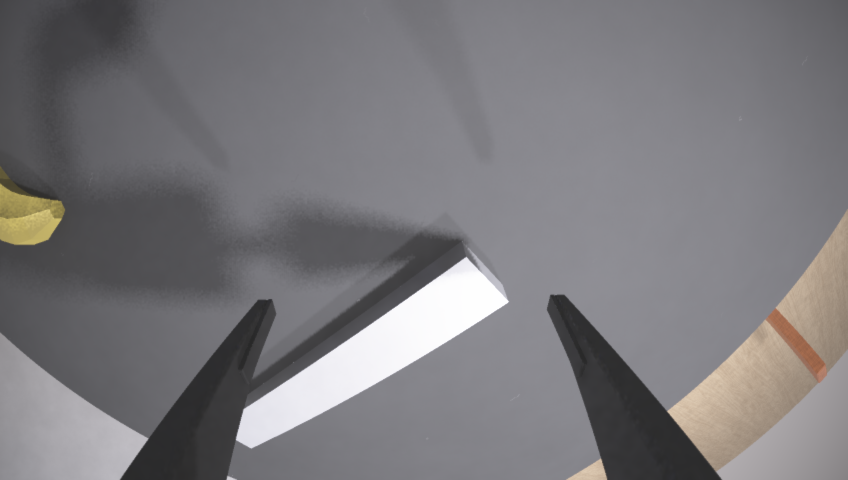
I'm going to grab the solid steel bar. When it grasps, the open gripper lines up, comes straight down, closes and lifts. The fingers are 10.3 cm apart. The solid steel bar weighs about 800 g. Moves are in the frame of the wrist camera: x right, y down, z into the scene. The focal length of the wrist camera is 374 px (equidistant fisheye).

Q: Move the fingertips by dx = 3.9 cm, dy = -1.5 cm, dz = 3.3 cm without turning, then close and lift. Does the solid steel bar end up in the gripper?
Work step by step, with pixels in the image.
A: Open fingertips: [384, 263] and [600, 257]
Their height above the table: 0.7 cm
Way in: clear.
The fingers overlap it by 0.7 cm from their tips.
They only catch its edge, so the first finger pushes it aside.
Answer: No.
